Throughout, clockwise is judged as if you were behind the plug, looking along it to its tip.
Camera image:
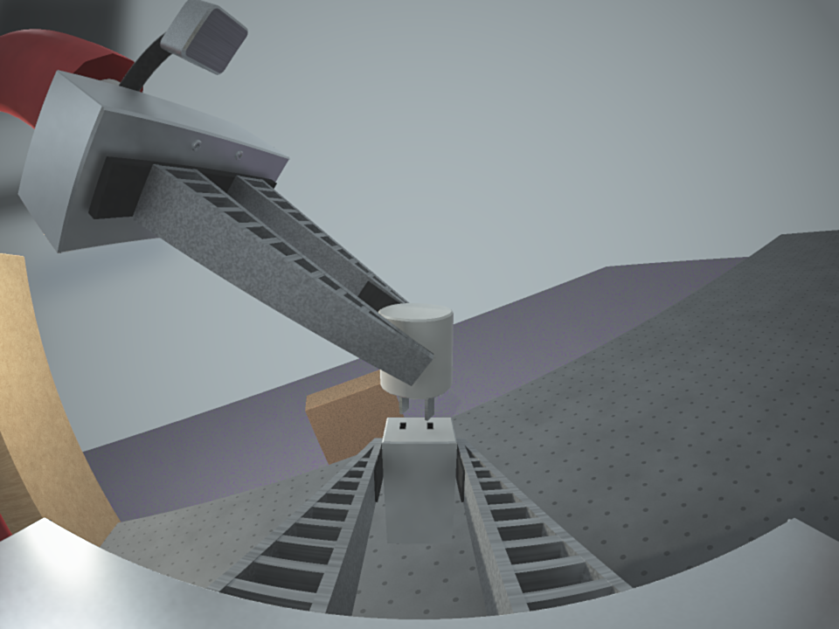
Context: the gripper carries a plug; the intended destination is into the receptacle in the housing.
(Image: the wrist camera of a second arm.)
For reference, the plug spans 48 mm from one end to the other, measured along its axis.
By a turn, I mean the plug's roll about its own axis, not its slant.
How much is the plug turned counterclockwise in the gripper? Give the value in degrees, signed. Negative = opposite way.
-21

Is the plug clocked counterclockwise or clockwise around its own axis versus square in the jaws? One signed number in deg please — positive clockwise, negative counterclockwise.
+21
